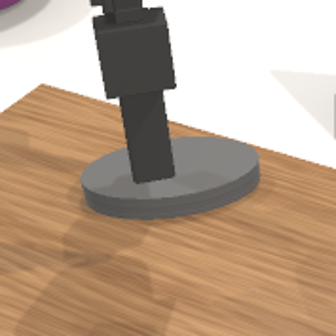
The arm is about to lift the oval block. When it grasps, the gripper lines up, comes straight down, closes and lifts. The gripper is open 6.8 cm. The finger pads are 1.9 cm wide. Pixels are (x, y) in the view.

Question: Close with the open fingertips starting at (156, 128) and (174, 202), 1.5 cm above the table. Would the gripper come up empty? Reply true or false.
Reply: true
